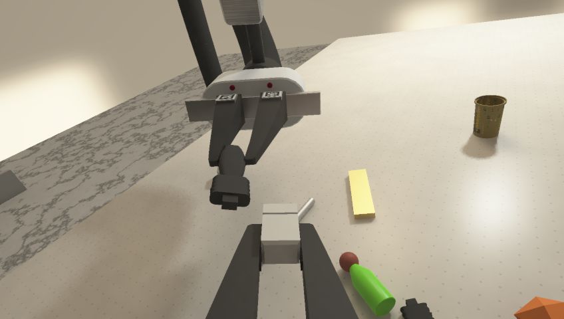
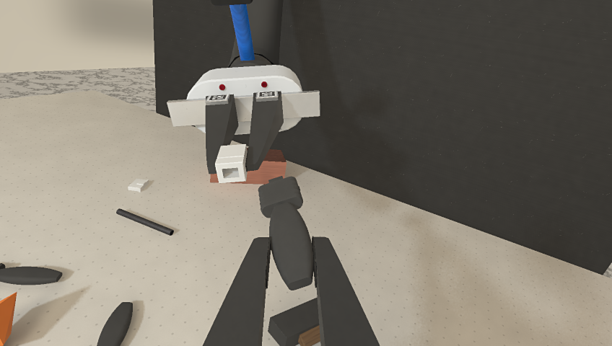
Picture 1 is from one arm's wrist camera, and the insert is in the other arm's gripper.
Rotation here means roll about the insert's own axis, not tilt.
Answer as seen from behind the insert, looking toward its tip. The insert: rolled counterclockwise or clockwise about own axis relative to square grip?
Counterclockwise
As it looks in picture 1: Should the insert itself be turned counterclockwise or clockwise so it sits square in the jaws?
Counterclockwise
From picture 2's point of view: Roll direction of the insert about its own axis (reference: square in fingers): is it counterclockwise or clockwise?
Counterclockwise
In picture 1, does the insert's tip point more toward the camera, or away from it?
Toward
